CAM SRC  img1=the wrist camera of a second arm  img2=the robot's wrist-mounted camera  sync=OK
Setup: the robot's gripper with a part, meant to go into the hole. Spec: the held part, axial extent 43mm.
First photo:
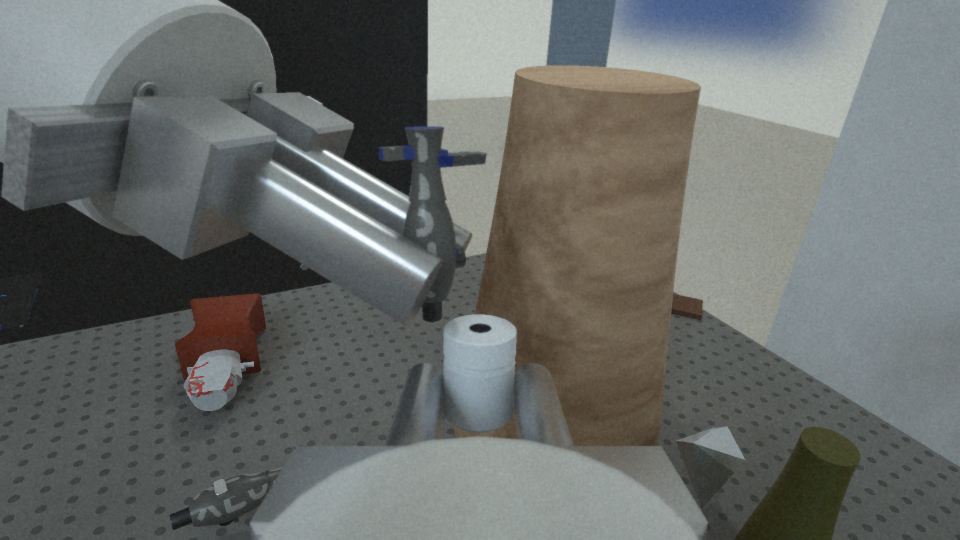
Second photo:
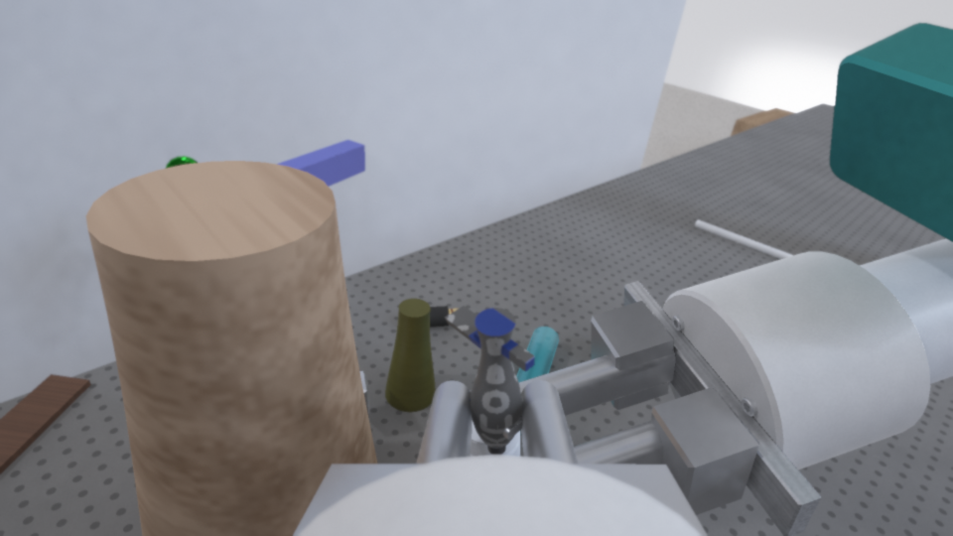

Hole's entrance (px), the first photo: (480, 328)
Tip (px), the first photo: (432, 318)
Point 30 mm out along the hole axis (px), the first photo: (483, 201)
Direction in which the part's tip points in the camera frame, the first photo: [0.01, 0.95, 0.32]
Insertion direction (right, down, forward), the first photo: [-0.02, 0.95, 0.31]
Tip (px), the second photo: (496, 448)
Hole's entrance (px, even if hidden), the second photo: (488, 417)
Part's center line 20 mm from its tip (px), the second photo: (496, 396)
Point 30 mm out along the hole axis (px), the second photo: (483, 335)
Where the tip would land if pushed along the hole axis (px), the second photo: (497, 452)
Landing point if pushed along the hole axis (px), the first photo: (432, 325)
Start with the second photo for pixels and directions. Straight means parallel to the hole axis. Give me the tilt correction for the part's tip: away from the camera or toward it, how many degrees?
Toward the camera, 2°
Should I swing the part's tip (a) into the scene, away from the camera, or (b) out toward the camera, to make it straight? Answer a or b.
b
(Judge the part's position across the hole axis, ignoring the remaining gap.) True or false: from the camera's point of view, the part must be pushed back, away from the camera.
True
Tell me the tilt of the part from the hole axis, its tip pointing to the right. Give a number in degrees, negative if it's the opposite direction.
-1
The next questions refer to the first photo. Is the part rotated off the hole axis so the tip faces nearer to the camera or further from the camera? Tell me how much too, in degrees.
1° further
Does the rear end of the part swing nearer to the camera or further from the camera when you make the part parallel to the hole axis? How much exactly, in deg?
1° further
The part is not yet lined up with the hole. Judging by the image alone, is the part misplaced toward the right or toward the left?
Toward the left
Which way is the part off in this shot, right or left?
It's off to the left.
